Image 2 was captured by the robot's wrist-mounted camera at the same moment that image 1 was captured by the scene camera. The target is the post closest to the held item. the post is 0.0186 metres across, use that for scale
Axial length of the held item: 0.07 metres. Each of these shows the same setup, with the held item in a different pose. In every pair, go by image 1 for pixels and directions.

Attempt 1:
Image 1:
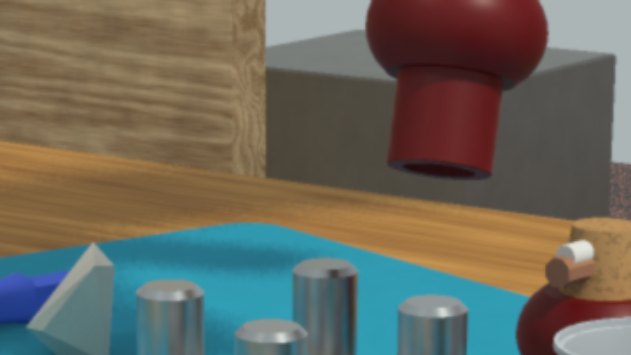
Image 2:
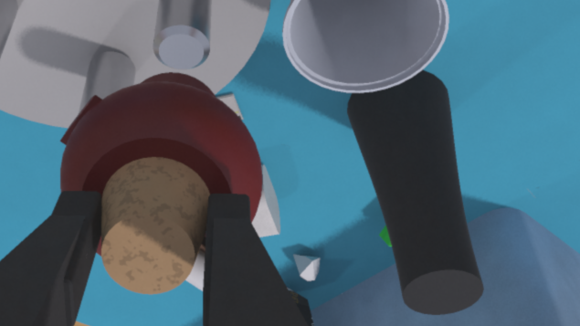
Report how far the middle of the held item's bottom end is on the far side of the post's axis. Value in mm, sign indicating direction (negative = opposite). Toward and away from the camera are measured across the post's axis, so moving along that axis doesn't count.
3.6
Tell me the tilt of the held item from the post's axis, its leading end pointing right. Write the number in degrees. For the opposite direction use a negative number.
-6
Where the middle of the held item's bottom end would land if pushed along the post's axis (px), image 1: [435, 298]

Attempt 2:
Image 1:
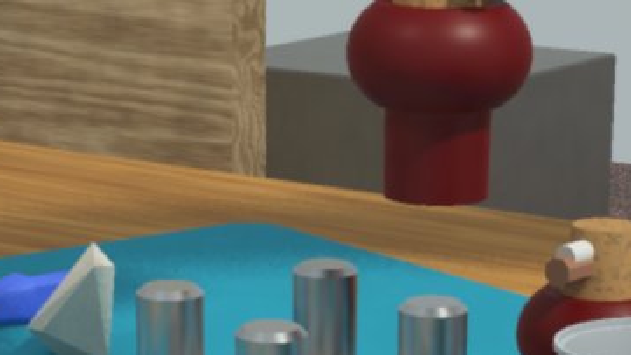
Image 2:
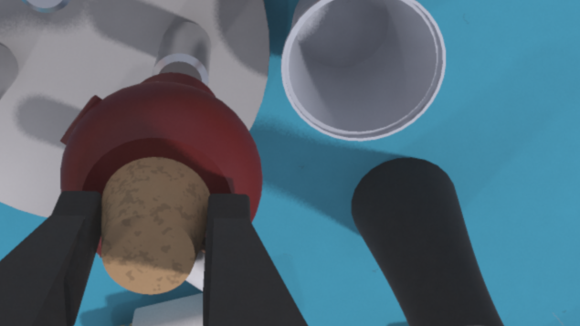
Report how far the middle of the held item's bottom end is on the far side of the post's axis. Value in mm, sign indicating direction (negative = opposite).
0.0
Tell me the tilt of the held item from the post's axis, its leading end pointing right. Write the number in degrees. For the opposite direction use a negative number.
0
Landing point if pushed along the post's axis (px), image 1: [433, 301]

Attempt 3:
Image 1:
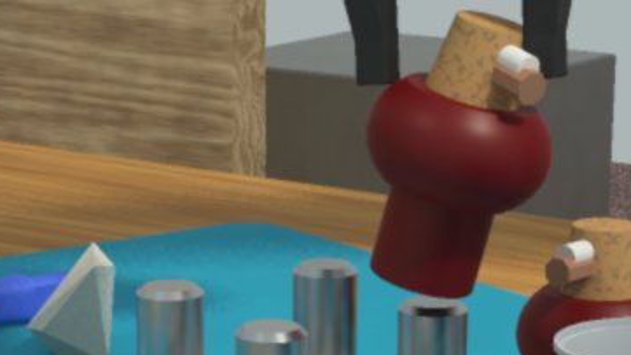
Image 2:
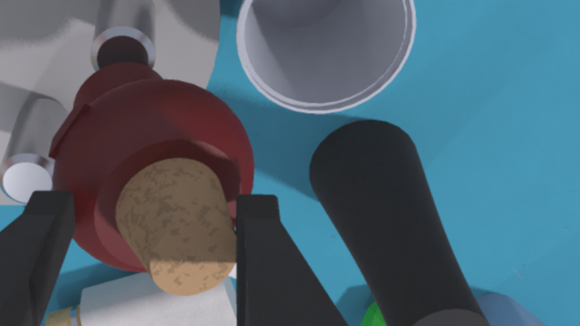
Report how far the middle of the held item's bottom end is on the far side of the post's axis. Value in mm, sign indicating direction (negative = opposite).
-10.4
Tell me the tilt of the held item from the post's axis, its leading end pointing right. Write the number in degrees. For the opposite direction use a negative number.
-14
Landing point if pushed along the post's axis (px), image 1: [420, 310]

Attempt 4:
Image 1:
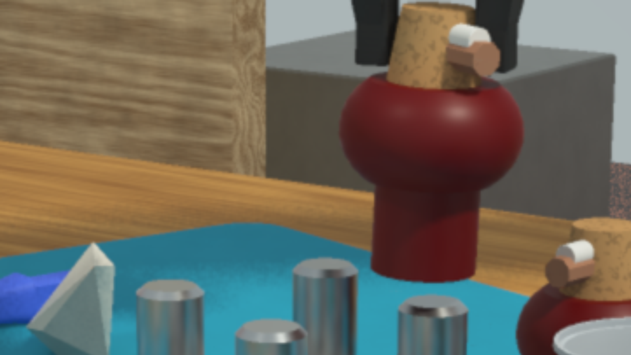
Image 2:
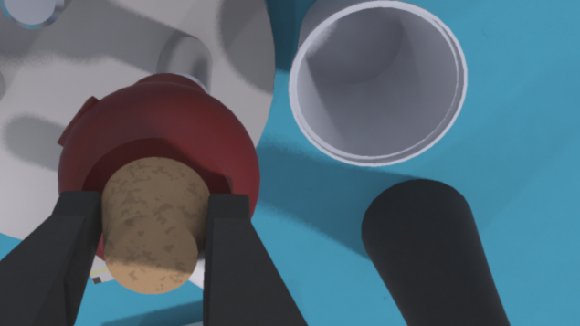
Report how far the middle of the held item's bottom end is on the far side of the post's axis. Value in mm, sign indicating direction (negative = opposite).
0.1
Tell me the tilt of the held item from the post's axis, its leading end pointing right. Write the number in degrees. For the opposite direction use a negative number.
-2
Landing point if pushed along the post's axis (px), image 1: [422, 301]

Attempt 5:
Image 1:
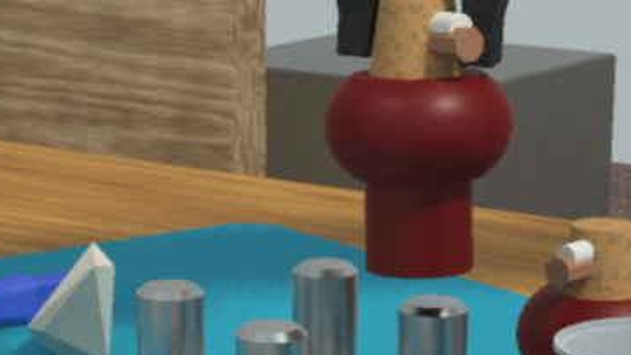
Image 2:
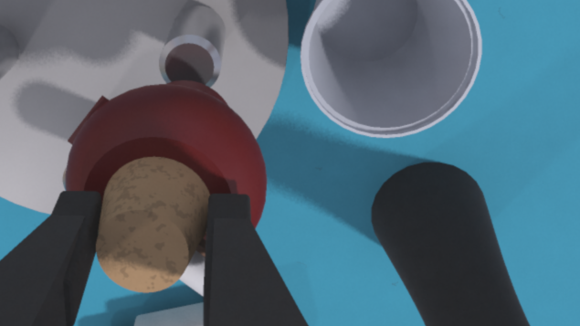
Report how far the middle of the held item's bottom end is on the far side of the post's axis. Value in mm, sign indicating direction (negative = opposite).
-13.6
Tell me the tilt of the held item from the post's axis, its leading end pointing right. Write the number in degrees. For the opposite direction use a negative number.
2
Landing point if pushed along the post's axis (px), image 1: [418, 313]

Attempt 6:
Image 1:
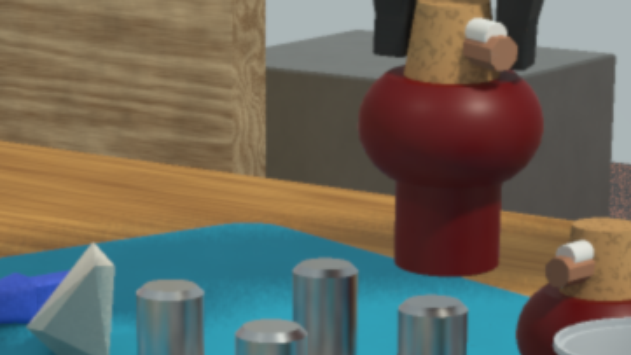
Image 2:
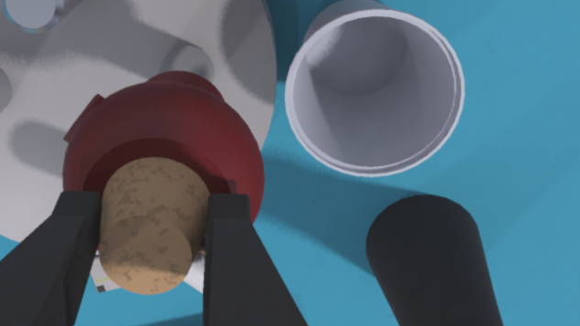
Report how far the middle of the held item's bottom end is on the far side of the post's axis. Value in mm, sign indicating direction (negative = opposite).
1.3
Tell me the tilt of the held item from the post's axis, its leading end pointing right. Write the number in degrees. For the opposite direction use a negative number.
0
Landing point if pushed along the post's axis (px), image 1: [445, 300]
